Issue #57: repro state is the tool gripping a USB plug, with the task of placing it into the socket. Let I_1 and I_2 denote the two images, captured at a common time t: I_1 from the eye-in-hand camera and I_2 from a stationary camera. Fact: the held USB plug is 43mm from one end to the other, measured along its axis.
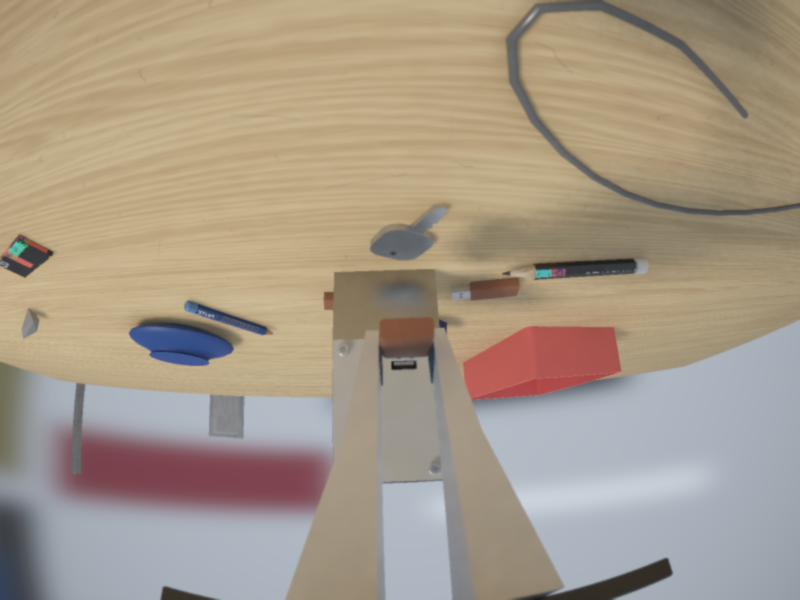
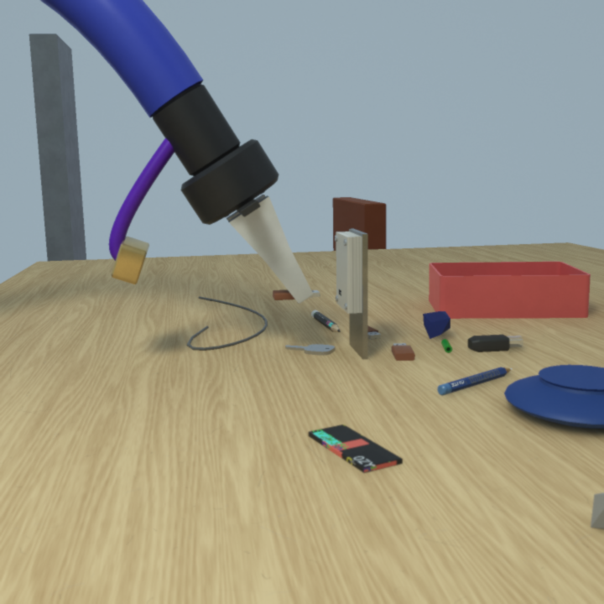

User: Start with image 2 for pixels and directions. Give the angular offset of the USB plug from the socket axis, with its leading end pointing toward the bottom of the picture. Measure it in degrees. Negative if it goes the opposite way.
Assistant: 0
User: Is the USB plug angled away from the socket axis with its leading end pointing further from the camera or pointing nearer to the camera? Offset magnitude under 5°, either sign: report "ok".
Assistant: ok
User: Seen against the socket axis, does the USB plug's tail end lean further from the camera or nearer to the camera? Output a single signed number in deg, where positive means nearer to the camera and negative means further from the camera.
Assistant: 0
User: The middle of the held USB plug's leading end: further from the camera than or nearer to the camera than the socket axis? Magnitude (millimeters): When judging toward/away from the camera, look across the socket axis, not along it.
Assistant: 0.0 mm
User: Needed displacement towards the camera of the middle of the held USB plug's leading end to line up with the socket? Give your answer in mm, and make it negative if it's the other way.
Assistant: 0.0
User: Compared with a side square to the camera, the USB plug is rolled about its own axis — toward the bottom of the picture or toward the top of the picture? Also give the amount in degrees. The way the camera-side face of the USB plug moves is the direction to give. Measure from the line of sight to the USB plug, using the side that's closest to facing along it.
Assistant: Can't tell exactly from this view: probably between 21° up and 16° down. A closer look or another angle would help.
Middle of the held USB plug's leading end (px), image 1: (404, 355)
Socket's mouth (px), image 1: (403, 364)
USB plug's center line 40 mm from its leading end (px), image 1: (406, 330)
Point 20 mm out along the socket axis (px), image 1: (404, 356)
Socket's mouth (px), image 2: (340, 292)
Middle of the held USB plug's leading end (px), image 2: (318, 293)
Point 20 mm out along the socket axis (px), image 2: (319, 293)
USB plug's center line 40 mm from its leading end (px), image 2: (276, 295)
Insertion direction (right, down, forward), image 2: [0.99, -0.04, 0.14]
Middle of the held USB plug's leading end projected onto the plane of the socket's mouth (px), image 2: (340, 292)
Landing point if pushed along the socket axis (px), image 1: (403, 364)
